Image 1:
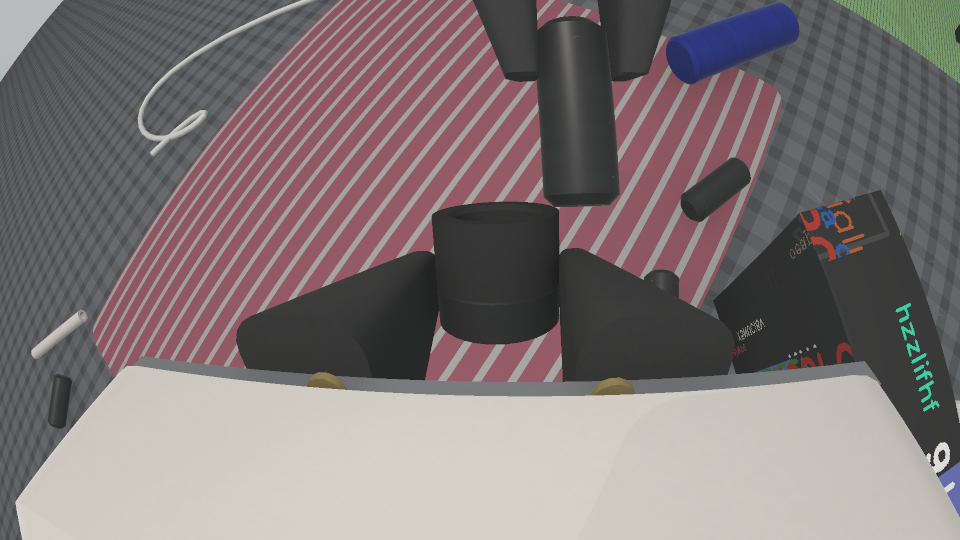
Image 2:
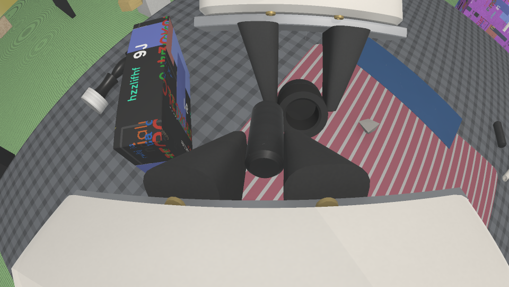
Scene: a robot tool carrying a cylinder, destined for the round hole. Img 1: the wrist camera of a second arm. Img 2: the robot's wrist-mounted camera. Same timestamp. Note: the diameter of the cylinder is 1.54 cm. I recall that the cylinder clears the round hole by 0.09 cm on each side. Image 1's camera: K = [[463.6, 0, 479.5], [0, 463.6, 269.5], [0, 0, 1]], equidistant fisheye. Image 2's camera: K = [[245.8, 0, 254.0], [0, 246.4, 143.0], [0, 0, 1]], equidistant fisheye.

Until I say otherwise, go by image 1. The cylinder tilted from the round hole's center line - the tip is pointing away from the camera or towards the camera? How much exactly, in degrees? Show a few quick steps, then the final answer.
If it were straight, the cylinder would be seen about 81° from end-on
It's seen about 92° from end-on
Its tail end leans 92 - 81 = 11° away from the camera, so its tip points towards the camera
Final answer: 11° towards

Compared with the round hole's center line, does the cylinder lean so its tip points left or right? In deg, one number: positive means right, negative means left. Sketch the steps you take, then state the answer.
Tip at x=582, y=205
30 mm back along its center line: x=572, y=62
If it were straight, that would be at x=577, y=54
The difference has a component of 3.1 px left
At about 4.97 px/mm, that's 3.1 / 4.97 = 0.6 mm
Its tail end leans asin(0.6 / 30) = 1° that way, so its tip points right
Final answer: 1

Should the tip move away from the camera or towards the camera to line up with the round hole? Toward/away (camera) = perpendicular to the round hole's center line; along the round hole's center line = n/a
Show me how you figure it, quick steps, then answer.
Image 1: tip at x=582, y=205, round hole at x=495, y=211
Image 2: tip at x=267, y=111, round hole at x=302, y=116
Let g be the gap along the axis, d the offset away from image 1's camera, and s the offset to the right in image 1
s ≈ 17.7 mm
In image 1 it looks 0.6 mm out along the axis: 0.98 g + 0.17 d - 0.02 s = 0.6
In image 2 it looks -5.6 mm out along the axis: 0.41 g + 0.88 d - 0.23 s = -5.6
Solving: g = 1.4 mm, d = -2.4 mm
Final answer: Away

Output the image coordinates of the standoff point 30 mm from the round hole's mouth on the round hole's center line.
x=488, y=65

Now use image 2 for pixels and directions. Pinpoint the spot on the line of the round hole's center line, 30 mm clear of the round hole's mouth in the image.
x=308, y=146

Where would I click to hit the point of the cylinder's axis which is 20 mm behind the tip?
x=266, y=137

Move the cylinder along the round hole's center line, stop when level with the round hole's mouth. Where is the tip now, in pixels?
x=267, y=110

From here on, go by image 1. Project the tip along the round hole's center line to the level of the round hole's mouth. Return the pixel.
x=582, y=212

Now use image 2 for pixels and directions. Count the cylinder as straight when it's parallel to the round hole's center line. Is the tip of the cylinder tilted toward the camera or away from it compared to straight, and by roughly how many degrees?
Toward the camera, 12°

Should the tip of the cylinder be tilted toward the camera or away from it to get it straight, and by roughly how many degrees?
Away from the camera, 12°

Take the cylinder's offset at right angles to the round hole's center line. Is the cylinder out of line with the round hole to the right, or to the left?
left
